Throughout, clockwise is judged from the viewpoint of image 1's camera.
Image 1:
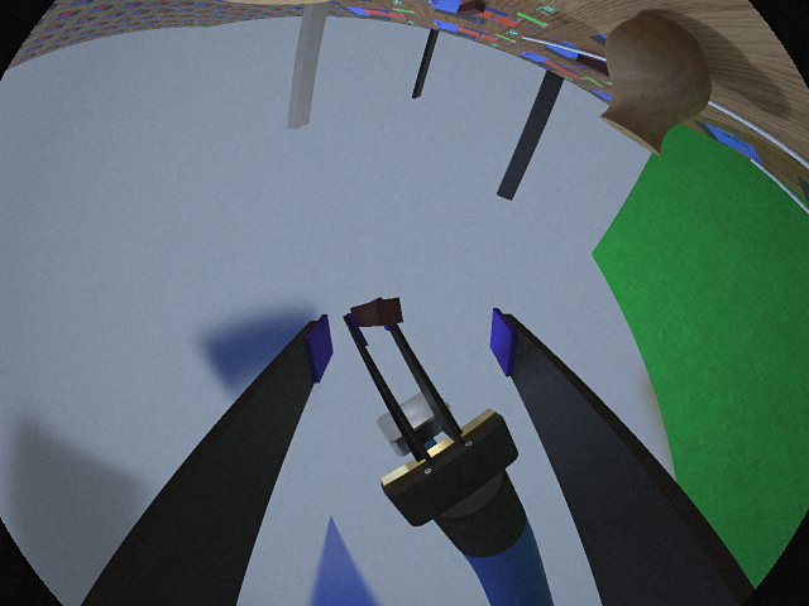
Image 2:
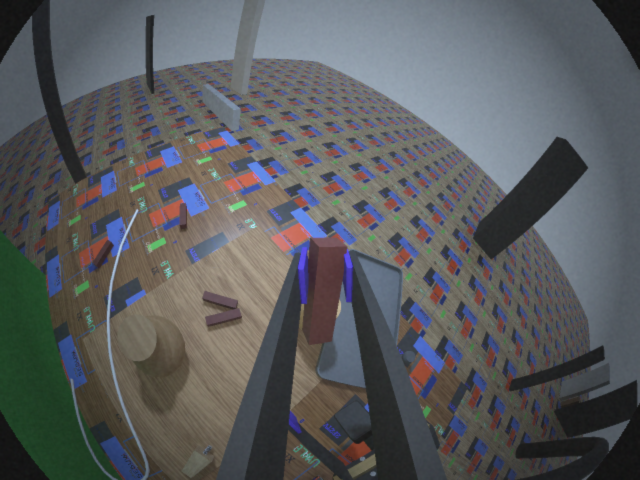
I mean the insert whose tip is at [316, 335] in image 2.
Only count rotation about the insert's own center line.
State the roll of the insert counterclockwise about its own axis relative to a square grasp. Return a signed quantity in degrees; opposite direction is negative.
-20

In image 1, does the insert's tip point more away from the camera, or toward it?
Toward

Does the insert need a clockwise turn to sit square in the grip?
No
